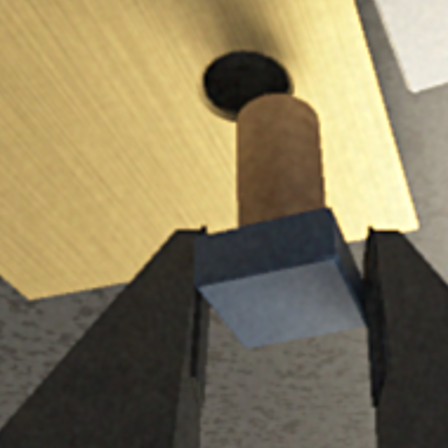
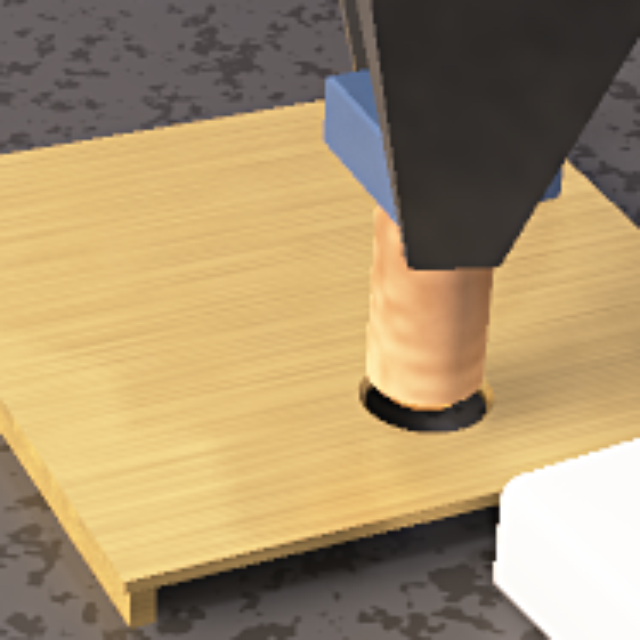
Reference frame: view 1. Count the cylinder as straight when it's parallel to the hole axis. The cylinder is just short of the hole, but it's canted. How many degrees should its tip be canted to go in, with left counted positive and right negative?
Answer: -2.1°
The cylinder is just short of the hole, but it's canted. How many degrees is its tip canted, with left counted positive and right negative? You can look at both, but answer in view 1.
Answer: +2.1°
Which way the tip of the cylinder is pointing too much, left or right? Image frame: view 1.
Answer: It points too much to the left.
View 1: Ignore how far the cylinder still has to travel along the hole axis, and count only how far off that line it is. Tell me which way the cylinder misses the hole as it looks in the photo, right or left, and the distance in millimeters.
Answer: Right, 5.6 millimeters
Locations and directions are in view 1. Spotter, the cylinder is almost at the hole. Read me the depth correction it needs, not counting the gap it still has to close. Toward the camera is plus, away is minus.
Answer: +1.3 mm
